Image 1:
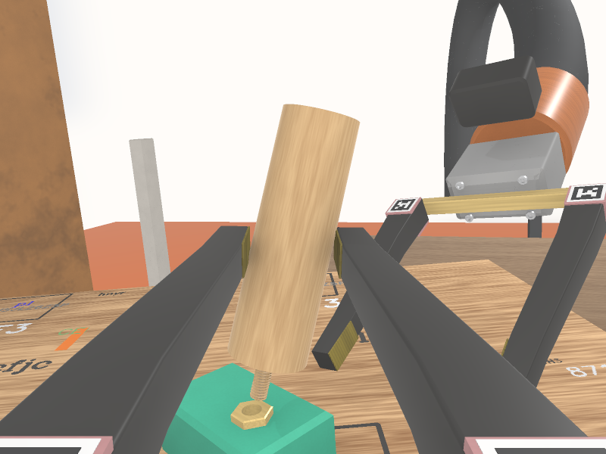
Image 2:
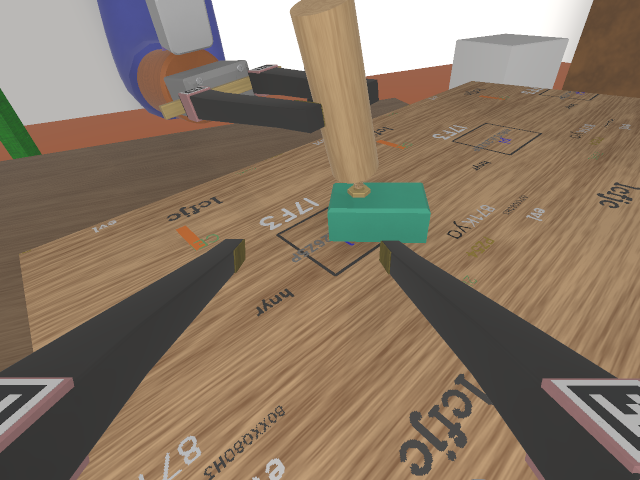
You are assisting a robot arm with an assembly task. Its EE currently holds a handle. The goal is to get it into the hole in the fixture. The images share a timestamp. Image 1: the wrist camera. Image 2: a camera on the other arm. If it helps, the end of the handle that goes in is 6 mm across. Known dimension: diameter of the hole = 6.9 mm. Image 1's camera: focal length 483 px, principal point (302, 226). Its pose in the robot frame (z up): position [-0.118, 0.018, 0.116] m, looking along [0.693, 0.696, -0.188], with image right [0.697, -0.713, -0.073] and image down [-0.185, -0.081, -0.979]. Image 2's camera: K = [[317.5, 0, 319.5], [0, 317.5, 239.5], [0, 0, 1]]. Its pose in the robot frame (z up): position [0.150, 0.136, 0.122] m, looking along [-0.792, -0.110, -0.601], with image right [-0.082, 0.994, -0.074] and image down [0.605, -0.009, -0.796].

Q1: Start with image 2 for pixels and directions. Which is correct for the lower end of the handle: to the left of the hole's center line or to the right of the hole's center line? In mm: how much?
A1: 0 mm
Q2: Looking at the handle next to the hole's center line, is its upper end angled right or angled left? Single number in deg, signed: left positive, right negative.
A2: 9
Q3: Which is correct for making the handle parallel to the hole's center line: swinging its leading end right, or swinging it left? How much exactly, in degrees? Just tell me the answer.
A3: Left, 9°
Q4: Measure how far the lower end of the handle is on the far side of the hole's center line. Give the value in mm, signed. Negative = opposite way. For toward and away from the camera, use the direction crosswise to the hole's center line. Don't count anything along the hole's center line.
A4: -3
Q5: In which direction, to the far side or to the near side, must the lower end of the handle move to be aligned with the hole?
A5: Far side
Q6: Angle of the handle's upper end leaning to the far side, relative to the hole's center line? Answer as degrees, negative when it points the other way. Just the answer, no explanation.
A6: -15
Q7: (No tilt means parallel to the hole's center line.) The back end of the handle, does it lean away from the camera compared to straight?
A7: No
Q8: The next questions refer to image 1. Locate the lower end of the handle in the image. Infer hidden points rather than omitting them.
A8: (258, 396)
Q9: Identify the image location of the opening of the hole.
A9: (251, 409)
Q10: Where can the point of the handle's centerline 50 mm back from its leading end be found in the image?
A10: (289, 254)
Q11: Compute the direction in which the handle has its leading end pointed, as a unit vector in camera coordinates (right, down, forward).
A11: [-0.22, 0.97, 0.11]
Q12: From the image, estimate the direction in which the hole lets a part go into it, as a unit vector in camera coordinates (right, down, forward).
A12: [0.07, 0.98, 0.19]
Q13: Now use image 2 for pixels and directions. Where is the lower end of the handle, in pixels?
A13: (358, 186)
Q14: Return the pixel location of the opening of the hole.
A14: (359, 188)
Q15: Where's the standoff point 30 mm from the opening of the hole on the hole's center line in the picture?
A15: (359, 141)
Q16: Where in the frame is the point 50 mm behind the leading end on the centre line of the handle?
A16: (343, 111)
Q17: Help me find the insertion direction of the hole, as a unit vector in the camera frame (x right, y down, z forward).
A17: [0.07, 0.80, 0.60]
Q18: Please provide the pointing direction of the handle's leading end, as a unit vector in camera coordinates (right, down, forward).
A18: [0.24, 0.60, 0.76]
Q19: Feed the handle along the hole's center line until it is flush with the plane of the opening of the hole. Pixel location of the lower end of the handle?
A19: (358, 191)
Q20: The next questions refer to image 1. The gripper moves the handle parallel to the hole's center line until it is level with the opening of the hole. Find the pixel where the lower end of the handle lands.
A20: (258, 405)
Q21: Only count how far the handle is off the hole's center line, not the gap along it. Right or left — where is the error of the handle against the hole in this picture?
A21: Right
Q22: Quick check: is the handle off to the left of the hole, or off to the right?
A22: It's off to the right.
